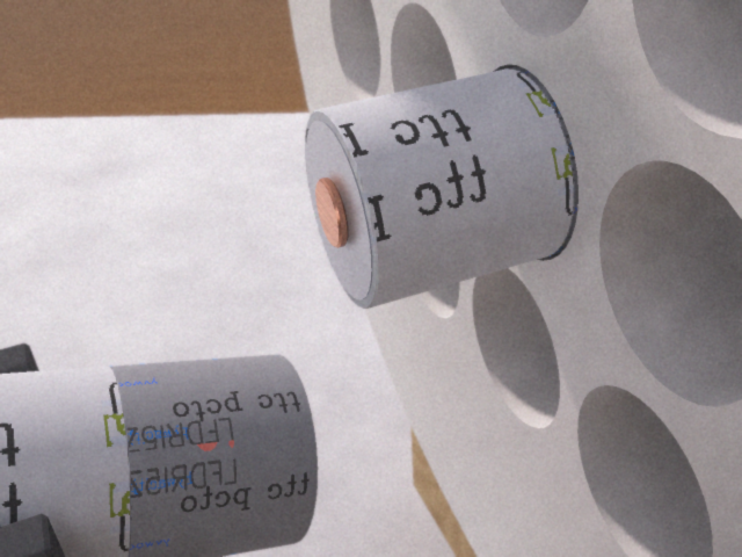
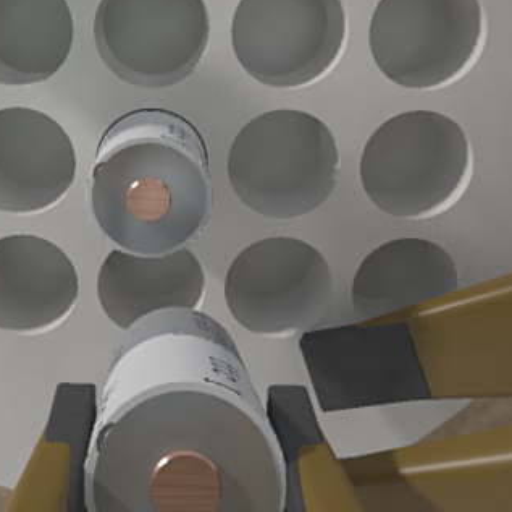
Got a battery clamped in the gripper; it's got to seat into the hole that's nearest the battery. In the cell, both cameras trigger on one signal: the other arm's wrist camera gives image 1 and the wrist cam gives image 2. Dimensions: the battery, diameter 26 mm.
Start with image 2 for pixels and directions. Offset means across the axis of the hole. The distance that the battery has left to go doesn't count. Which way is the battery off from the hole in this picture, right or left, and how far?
Right, 6 mm
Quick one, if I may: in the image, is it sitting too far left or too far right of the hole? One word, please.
right
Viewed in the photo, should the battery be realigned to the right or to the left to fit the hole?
Left
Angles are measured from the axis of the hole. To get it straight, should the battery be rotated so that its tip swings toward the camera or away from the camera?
Toward the camera
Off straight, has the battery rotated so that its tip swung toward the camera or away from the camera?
Away from the camera
